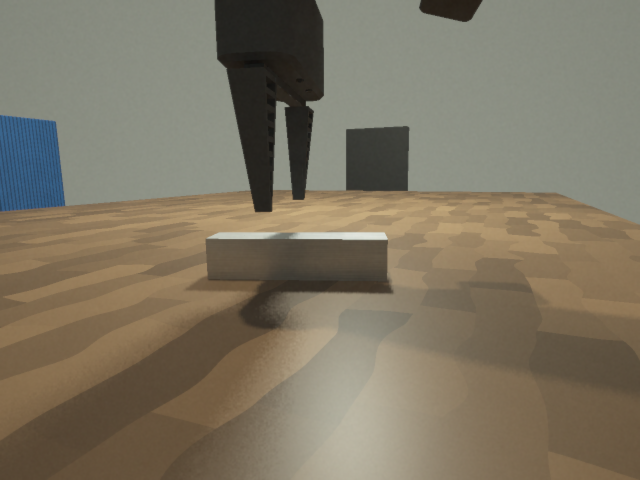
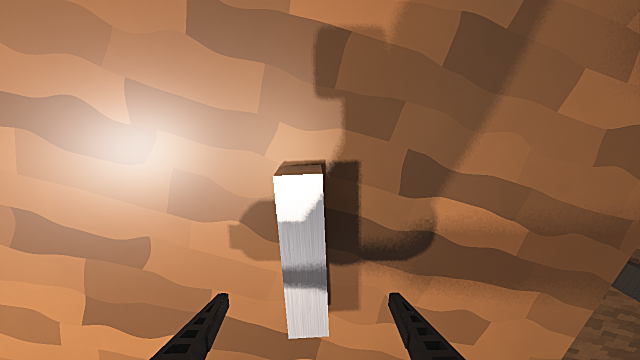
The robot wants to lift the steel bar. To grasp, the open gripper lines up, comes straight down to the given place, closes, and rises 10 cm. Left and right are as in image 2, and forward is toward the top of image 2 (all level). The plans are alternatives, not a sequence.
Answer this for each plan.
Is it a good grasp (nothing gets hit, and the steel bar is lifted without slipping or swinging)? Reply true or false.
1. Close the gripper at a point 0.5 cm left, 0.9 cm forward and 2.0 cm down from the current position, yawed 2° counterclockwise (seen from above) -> false
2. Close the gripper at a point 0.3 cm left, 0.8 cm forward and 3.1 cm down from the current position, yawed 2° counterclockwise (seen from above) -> true
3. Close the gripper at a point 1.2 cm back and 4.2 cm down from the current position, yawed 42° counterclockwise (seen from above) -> false
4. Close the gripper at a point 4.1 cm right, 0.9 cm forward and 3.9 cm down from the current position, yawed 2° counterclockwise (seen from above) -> false
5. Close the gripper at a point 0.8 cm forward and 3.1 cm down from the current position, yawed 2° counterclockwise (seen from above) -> true
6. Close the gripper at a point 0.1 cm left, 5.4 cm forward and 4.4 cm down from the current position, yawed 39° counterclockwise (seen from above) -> false
